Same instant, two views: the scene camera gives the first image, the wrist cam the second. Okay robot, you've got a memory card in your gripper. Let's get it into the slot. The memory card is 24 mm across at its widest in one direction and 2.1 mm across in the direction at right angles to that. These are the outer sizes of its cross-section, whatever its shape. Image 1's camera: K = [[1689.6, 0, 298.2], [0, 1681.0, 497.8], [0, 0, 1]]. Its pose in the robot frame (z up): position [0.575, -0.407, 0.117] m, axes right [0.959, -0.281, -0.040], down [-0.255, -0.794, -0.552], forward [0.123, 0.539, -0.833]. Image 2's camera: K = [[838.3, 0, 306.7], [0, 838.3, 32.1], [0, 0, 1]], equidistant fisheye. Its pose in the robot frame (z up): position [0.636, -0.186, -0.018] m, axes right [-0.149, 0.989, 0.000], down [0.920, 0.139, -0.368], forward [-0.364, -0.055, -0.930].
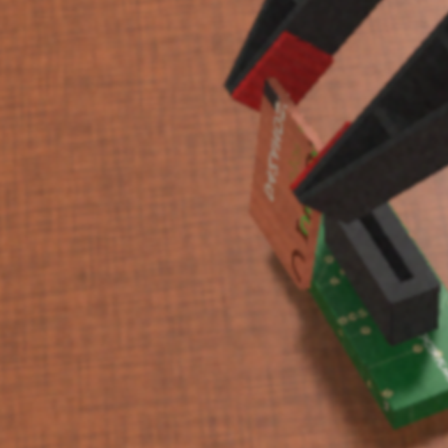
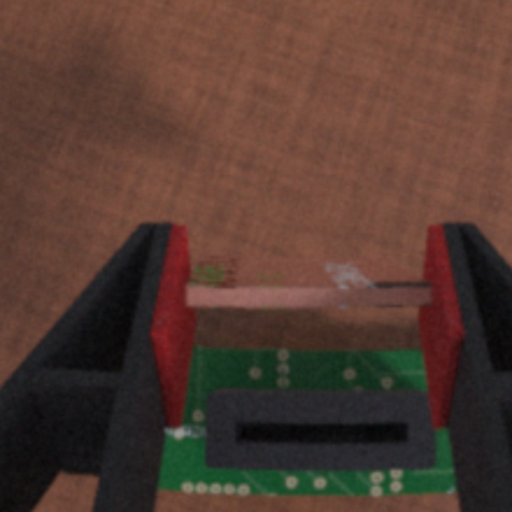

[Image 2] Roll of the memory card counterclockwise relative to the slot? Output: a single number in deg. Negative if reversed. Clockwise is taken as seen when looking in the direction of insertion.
1

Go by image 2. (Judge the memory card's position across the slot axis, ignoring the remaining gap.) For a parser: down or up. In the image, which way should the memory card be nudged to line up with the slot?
down

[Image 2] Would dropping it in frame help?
Yes

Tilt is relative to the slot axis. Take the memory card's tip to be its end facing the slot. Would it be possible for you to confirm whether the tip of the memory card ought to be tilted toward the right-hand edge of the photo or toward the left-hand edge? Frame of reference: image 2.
It ought to be tilted toward the right-hand edge.

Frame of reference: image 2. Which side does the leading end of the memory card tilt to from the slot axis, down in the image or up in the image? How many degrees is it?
Up, 11°

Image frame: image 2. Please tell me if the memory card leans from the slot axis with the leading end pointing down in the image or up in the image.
Up
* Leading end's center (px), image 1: [278, 250]
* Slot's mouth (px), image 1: [380, 238]
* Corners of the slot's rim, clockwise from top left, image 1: [347, 201], [360, 196], [413, 277], [400, 282]
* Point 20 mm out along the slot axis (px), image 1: [380, 169]
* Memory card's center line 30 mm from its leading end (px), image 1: [296, 124]
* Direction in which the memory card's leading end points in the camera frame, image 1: [-0.12, 0.66, 0.74]
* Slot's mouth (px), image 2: [321, 433]
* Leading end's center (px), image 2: [295, 264]
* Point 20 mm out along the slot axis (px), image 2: [323, 449]
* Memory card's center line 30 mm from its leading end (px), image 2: [309, 294]
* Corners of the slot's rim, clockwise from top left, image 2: [235, 421], [407, 422], [406, 442], [234, 441]
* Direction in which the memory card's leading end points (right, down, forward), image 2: [-0.06, 0.17, 0.98]
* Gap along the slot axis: 12.1 mm
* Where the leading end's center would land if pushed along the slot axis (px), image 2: [296, 272]
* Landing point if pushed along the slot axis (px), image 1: [281, 290]

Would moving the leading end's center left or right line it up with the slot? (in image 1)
Right

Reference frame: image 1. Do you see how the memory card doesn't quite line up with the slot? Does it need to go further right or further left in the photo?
It needs to go further right.
